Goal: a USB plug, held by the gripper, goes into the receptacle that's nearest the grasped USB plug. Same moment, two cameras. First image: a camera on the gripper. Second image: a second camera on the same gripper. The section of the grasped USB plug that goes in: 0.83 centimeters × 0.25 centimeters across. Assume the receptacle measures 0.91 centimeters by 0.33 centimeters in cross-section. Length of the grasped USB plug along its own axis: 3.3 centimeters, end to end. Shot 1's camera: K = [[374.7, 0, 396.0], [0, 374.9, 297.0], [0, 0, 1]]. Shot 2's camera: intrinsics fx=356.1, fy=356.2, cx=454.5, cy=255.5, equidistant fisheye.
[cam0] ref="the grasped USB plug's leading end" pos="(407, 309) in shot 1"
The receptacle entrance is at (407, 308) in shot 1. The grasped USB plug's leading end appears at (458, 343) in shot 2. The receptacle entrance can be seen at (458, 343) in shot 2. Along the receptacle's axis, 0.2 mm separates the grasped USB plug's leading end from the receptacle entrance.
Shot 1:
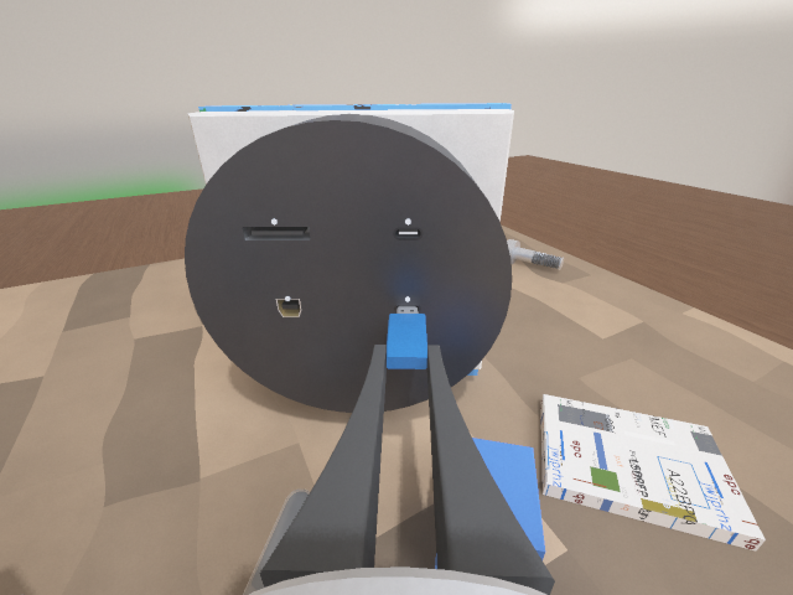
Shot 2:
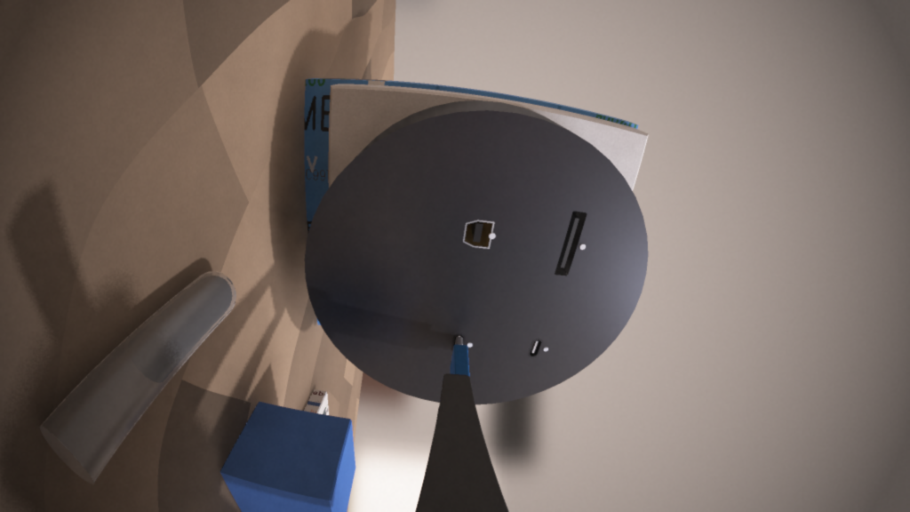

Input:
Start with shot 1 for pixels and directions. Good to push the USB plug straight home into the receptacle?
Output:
Yes. It's lined up and straight, so slide it straight in.
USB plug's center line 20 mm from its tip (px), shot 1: (406, 338)
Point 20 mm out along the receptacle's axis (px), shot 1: (407, 338)
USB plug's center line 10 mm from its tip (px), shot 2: (458, 362)
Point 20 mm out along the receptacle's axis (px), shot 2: (459, 383)
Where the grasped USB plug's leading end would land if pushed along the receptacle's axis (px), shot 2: (458, 343)
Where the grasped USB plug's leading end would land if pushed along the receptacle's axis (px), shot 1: (407, 308)
